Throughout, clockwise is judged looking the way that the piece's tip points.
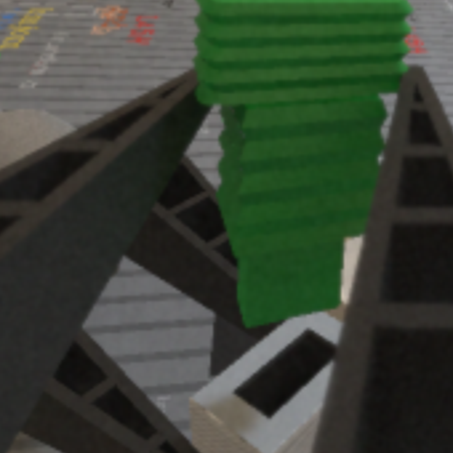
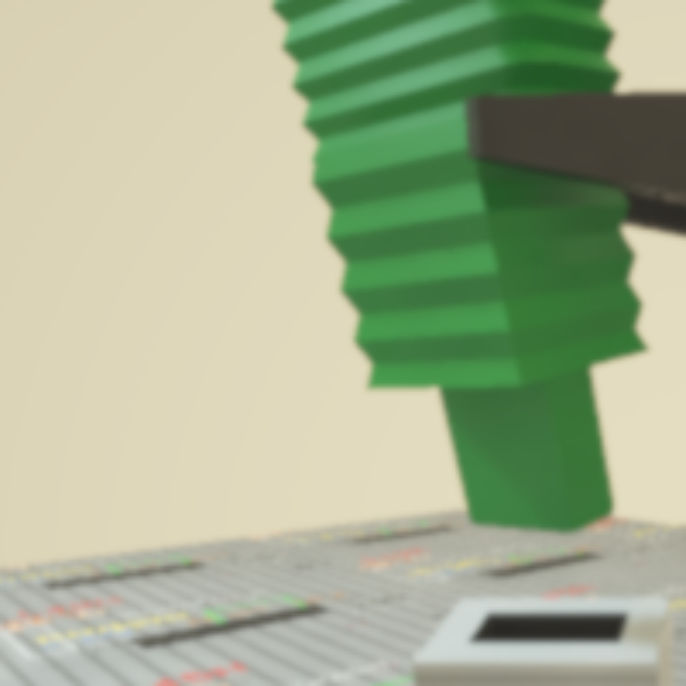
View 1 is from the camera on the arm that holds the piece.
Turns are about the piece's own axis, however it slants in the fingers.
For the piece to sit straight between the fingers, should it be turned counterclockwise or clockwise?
Clockwise
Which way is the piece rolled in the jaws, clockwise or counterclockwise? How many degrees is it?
Counterclockwise, 26.6°
